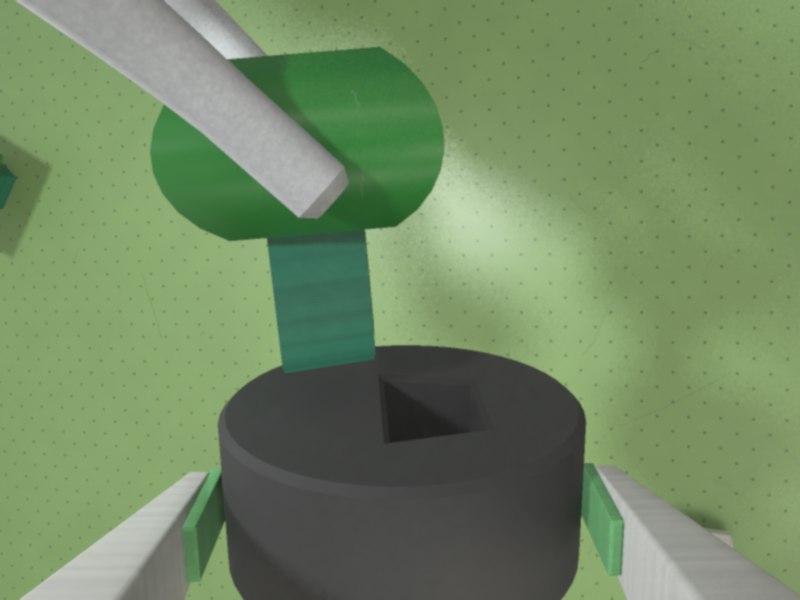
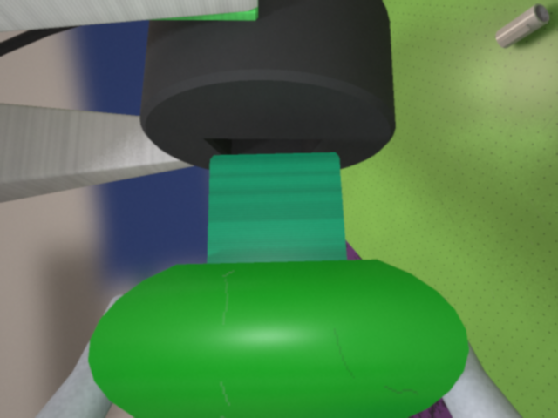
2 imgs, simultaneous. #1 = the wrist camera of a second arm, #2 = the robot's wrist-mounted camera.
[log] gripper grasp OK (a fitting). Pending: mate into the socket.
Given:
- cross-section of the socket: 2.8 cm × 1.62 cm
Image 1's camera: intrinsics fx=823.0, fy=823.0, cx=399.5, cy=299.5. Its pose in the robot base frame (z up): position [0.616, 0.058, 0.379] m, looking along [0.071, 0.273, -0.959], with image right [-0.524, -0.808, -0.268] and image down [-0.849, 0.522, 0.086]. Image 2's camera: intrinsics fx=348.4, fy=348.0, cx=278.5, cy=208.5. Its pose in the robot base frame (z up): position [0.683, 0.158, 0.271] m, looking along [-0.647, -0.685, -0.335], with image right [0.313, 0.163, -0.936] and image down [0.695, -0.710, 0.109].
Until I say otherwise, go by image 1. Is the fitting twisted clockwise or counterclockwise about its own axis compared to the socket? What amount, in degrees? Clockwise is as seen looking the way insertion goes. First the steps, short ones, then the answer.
Across its tip, its midline runs from (292, 349) to (373, 342)
Matched to the socket, that would run from (292, 350) to (373, 342)
So it's rolled about 1° clockwise
So: 1° clockwise
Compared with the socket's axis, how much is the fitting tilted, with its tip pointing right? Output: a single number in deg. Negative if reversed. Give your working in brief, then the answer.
Tip at (332, 346)
30 mm back along its center line: (314, 174)
If it were straight, that would be at (326, 174)
The difference has a component of 12.1 px left
At about 6.04 px/mm, that's 12.1 / 6.04 = 2.0 mm
Its back end leans asin(2.0 / 30) = 4° that way, so its tip points right
So: +4
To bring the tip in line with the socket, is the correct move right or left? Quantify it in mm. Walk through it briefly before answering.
Tip at (332, 346), socket at (432, 403)
Gap along the axis ≈ 10.0 mm
Pushed straight in, it lands at (334, 399)
Its miss has a component of 97.6 px left
Scale that way ≈ 5.65 px/mm
Offset = 97.6 / 5.65 = 17.3 mm
So: 17.3 mm right
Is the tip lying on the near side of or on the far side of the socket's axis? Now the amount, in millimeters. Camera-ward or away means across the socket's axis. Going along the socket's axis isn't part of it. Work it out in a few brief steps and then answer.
Image 1: tip at (332, 346), socket at (432, 403)
Image 2: tip at (274, 166), socket at (264, 151)
Let g be the gap along the axis, d the offset away from image 1's camera, and s the offset to the right in image 1
s ≈ -17.3 mm
In image 1 it looks 9.9 mm out along the axis: 0.92 g + 0.39 d + 0.03 s = 9.9
In image 2 it looks 2.4 mm across the axis (right is positive): 1.0 d + 0.03 s = 2.4
Solving: g = 10.1 mm, d = 2.9 mm
So: 2.9 mm to the far side
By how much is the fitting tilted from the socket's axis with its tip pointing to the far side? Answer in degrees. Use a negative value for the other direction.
-2
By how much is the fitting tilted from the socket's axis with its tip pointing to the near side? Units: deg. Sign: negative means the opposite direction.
+2
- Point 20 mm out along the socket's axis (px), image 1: (432, 293)
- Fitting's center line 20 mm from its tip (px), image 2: (277, 255)
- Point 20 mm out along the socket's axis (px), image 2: (262, 222)
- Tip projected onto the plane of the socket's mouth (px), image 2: (275, 125)
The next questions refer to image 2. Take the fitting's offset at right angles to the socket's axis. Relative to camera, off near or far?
Near
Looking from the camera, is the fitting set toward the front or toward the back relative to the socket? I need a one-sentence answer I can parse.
It is set toward the front.
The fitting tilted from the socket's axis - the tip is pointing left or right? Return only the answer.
Left
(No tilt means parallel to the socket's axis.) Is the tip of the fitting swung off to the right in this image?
No.
